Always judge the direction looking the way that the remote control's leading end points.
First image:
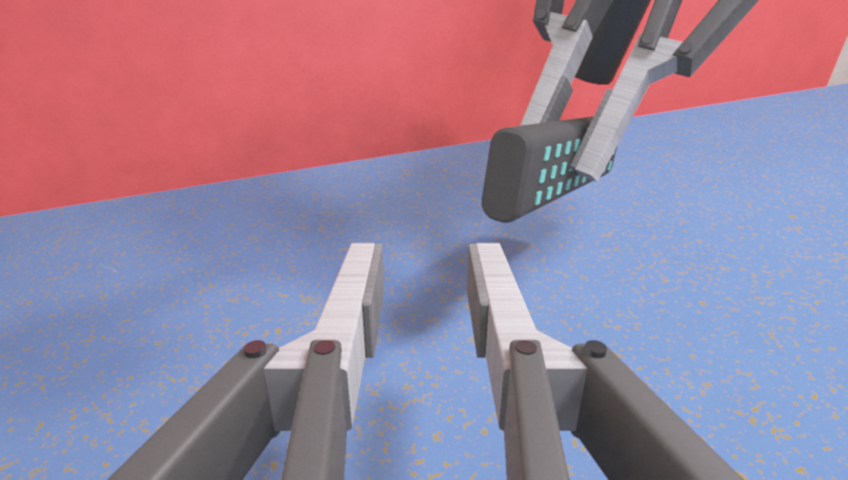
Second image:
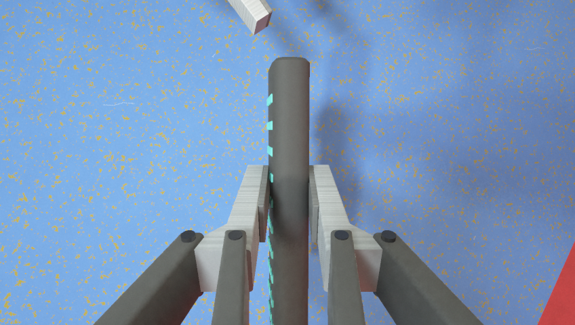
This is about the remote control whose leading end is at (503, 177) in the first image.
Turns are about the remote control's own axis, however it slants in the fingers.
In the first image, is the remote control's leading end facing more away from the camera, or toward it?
Toward
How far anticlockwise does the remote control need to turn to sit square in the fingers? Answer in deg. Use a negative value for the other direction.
8
